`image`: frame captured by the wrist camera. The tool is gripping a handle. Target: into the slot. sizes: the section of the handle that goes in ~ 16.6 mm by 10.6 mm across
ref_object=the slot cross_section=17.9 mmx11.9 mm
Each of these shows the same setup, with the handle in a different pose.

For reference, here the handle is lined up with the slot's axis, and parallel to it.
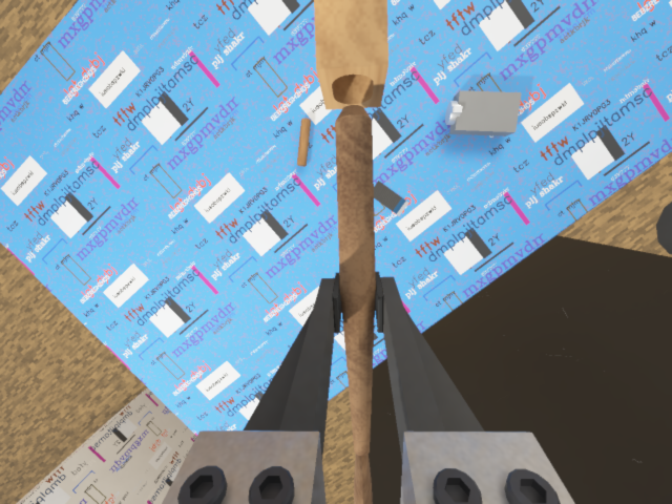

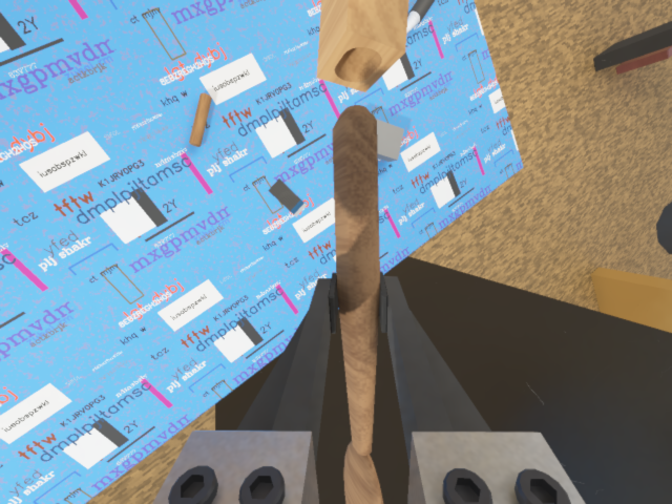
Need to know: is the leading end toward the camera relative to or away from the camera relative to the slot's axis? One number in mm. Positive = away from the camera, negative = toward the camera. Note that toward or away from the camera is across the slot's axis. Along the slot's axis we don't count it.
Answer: -4
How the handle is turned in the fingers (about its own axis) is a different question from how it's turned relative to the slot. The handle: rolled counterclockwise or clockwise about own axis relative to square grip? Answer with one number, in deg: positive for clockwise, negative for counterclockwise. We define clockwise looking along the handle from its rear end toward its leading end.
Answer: 26
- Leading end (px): (353, 112)
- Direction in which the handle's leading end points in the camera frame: [-0.03, -1.00, -0.06]

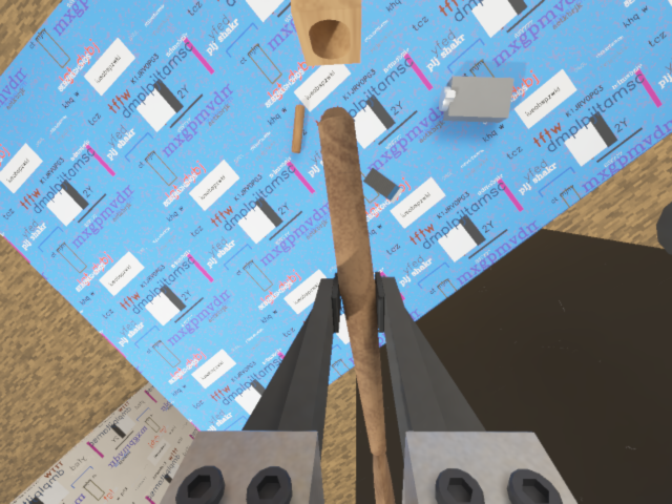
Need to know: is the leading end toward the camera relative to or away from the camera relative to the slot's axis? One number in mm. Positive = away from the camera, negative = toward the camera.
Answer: -2
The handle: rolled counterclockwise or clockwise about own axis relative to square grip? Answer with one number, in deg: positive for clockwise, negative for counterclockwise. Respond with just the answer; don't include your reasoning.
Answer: 0
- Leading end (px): (335, 114)
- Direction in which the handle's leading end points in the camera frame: [-0.13, -0.99, -0.05]

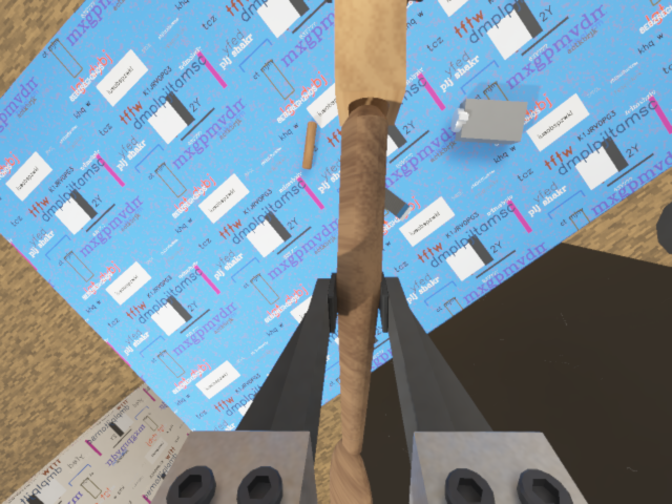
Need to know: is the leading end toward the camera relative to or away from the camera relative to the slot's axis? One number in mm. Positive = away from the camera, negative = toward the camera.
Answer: -2
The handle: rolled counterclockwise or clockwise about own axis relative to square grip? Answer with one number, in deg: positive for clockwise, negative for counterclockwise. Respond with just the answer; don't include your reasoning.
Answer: 30
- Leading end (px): (364, 111)
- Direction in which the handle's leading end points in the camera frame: [0.03, -1.00, -0.07]

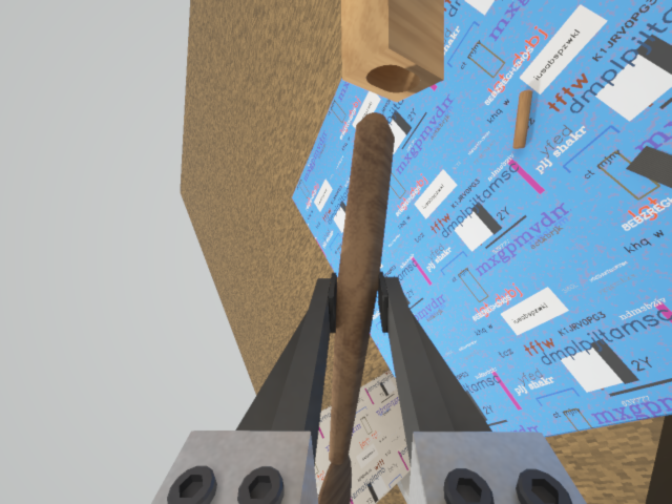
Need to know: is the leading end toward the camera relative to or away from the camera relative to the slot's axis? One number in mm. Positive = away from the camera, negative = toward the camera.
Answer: 4
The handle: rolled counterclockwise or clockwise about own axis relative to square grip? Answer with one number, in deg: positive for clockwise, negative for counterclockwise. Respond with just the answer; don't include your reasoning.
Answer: -20
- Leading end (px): (377, 120)
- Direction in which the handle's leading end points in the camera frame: [0.12, -0.99, 0.06]

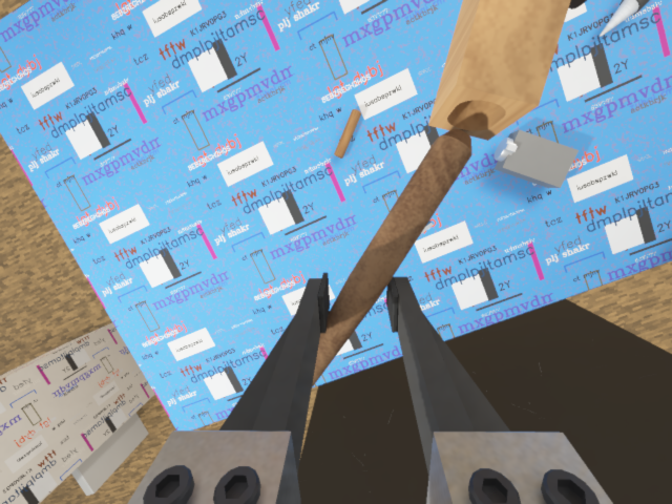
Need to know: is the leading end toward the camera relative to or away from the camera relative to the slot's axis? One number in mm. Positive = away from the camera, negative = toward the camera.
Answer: 9
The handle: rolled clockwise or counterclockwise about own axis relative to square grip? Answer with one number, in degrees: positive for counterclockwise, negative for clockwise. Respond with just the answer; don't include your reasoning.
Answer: 0
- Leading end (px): (458, 137)
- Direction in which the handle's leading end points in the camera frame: [0.53, -0.84, -0.09]

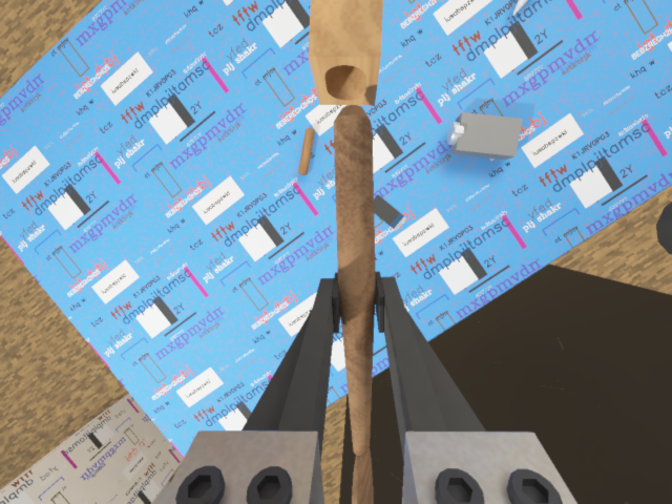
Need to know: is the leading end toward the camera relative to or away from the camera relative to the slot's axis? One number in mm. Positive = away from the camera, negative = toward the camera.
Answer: 1
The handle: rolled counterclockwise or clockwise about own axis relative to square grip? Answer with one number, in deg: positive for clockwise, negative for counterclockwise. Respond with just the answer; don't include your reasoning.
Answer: -8
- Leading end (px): (353, 112)
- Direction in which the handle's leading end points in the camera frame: [-0.03, -1.00, -0.06]
